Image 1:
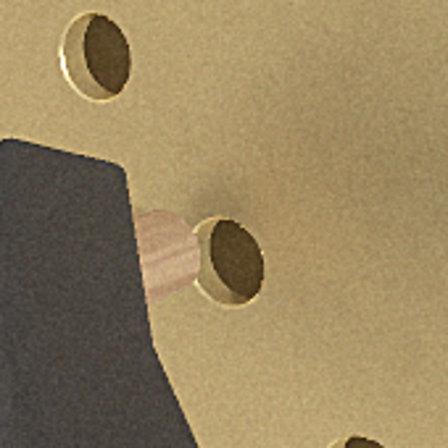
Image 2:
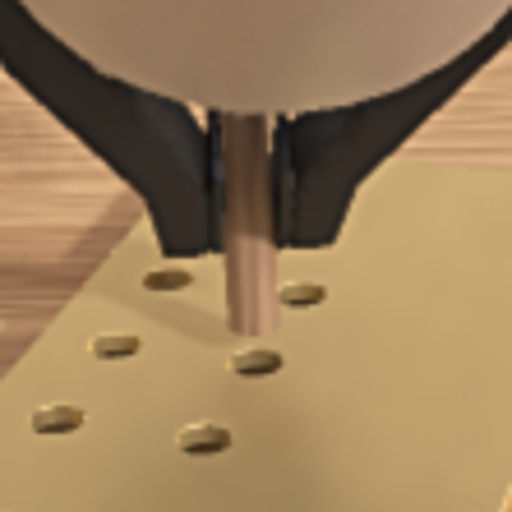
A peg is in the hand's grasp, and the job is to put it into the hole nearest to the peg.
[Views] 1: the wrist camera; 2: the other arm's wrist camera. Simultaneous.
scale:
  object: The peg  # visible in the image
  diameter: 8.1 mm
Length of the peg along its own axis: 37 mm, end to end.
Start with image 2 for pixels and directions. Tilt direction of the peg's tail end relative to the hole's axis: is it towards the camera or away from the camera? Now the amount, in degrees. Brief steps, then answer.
If it were straight, the peg would be seen about 62° from end-on
It's seen about 62° from end-on
Its tail end leans 62 - 62 = 0°
Final answer: 0 degrees
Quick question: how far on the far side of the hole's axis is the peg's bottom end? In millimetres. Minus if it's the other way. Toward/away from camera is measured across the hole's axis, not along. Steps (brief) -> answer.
Image 2: tip at (253, 324), hole at (255, 361)
Image 1: tip at (165, 251), hole at (224, 263)
Let g be the gap along the axis, d the offset away from image 2's camera, and s the offset to the right in image 2
s ≈ 0.0 mm
In image 2 it looks 6.0 mm out along the axis: 0.87 g + 0.49 d = 6.0
In image 1 it looks -3.1 mm across the axis (down is positive): -0.85 d - 0.53 s = -3.1
Solving: g = 4.8 mm, d = 3.6 mm
Final answer: 3.6
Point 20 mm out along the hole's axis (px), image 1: (85, 319)
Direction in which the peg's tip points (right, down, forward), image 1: [0.73, -0.27, 0.63]
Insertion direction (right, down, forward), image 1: [0.73, -0.27, 0.63]
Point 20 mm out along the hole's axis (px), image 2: (249, 248)
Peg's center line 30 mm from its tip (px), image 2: (244, 149)
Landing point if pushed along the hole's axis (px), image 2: (255, 350)
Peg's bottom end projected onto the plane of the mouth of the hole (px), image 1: (197, 238)
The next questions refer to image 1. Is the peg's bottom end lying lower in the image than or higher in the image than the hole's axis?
Higher
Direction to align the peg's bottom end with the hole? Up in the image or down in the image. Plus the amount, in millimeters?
Down, 3.1 mm
